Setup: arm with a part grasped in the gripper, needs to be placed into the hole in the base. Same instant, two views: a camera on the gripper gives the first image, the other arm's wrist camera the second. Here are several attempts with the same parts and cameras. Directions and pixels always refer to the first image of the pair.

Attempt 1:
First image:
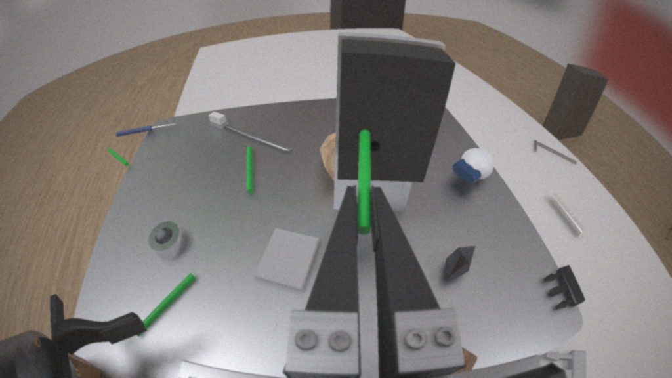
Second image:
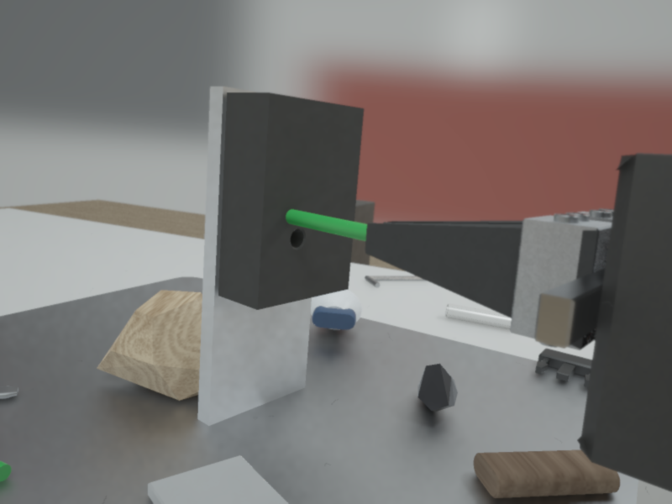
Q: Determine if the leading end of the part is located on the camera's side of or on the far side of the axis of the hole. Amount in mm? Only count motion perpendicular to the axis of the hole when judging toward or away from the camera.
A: Camera's side, 10 mm
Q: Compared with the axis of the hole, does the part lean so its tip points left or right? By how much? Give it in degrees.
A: Right, 3.5 degrees
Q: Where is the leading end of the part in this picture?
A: (364, 134)
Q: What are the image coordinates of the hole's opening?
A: (373, 147)
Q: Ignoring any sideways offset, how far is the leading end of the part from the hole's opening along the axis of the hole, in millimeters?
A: 1 mm

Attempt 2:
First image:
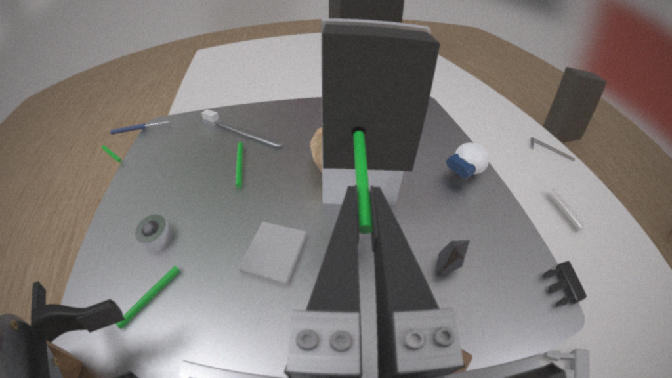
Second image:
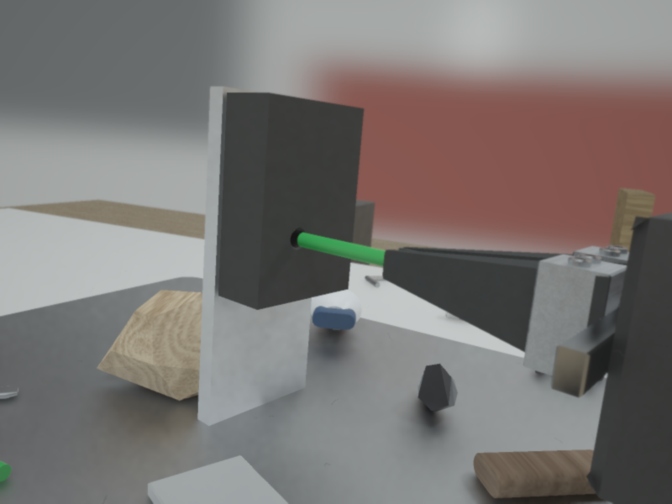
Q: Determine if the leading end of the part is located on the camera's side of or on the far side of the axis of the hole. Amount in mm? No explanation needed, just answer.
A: 0 mm
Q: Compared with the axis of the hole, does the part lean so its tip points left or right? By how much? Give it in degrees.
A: 0.0 degrees
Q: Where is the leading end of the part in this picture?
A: (358, 135)
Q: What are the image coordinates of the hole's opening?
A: (358, 133)
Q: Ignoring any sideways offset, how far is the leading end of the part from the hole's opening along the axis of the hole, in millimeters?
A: 2 mm

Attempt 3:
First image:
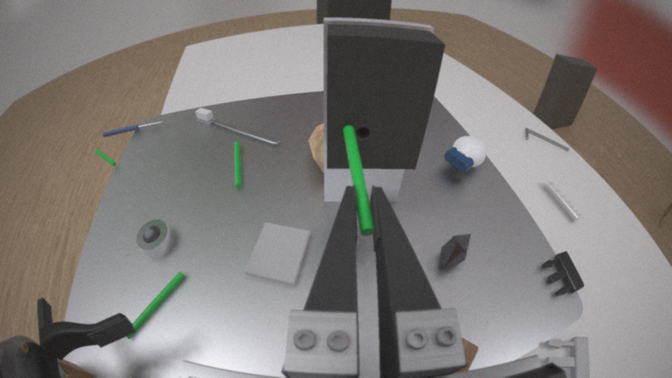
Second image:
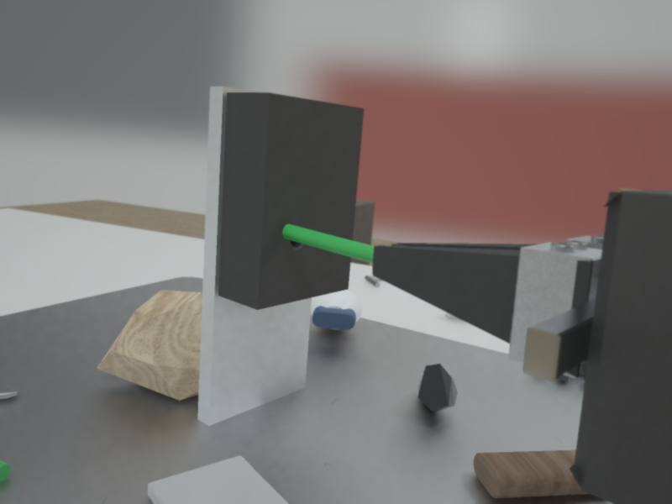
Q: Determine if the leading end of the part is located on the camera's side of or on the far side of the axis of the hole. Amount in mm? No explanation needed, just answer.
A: Camera's side, 5 mm
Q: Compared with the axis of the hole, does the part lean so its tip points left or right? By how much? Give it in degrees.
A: Left, 3.0 degrees
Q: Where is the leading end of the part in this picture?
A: (348, 129)
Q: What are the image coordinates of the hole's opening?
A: (363, 133)
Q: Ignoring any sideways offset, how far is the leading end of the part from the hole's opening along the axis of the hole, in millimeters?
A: 2 mm
